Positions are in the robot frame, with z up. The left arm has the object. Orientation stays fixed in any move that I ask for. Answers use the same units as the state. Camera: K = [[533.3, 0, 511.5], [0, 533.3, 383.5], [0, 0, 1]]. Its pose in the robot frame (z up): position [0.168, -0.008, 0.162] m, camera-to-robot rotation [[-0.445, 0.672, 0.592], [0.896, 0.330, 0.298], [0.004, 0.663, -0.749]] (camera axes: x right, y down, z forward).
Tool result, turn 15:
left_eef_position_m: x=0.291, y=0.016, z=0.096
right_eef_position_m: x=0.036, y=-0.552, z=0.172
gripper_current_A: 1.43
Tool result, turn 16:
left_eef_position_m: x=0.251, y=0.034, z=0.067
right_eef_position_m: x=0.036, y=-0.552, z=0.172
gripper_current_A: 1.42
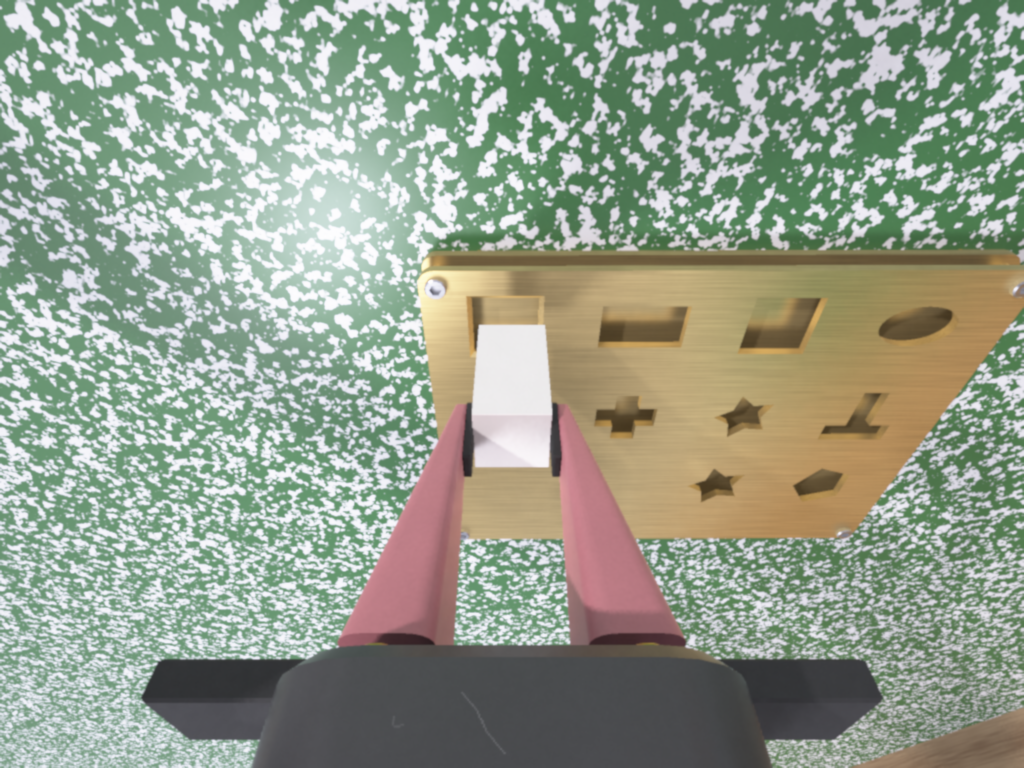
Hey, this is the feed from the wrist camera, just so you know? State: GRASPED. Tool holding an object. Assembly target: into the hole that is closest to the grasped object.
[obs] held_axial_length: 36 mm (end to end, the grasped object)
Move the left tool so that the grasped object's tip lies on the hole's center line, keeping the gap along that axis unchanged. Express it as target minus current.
x=0.007, y=0.001, z=0.000
